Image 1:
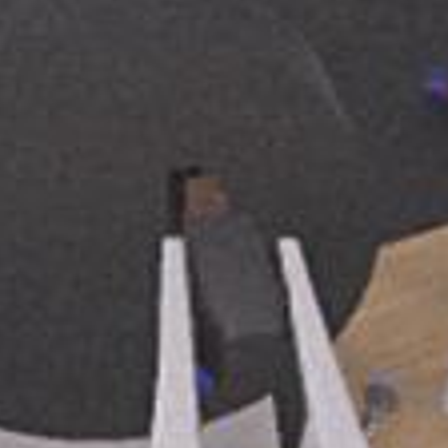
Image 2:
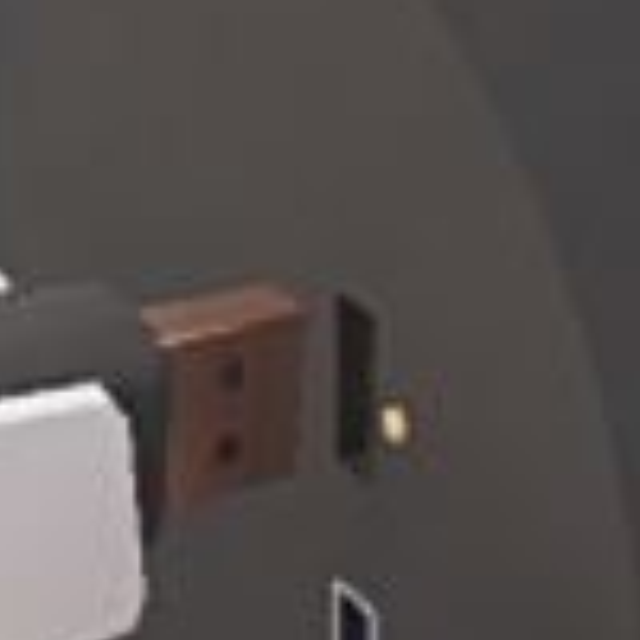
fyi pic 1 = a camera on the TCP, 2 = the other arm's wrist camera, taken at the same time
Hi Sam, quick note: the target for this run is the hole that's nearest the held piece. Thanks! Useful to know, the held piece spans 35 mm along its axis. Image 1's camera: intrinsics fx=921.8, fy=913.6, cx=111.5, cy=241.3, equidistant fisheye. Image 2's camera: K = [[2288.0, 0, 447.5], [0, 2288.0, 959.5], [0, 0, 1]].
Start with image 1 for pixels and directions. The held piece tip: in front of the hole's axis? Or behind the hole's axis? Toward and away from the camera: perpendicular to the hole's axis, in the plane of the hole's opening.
in front
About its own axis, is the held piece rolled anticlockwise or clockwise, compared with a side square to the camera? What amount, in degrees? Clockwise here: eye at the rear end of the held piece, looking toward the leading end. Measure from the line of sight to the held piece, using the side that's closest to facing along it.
18° clockwise
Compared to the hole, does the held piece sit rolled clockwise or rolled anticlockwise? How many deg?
4° clockwise
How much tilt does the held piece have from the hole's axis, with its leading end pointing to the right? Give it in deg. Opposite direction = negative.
-4
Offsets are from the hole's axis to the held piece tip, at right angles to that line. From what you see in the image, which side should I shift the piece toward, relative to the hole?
The left
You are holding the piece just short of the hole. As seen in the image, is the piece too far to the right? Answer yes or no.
Yes
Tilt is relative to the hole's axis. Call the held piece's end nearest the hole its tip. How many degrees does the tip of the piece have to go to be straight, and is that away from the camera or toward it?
3°, toward the camera
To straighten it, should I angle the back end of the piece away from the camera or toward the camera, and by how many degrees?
Away from the camera, 3 degrees
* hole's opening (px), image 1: [184, 199]
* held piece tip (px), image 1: [198, 209]
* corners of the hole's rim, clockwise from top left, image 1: [167, 169], [200, 166], [200, 228], [169, 230]
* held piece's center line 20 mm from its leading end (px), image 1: [226, 290]
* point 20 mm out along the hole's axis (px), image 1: [200, 282]
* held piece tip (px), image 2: [283, 381]
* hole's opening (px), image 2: [355, 391]
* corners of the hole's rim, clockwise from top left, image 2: [335, 289], [376, 317], [374, 491], [335, 460]
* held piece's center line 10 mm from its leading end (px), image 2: [153, 410]
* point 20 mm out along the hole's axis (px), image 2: [92, 459]
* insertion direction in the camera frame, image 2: [0.83, -0.33, 0.44]
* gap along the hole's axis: 6.5 mm
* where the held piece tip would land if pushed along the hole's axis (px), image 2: [366, 360]
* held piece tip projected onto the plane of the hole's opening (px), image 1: [193, 184]
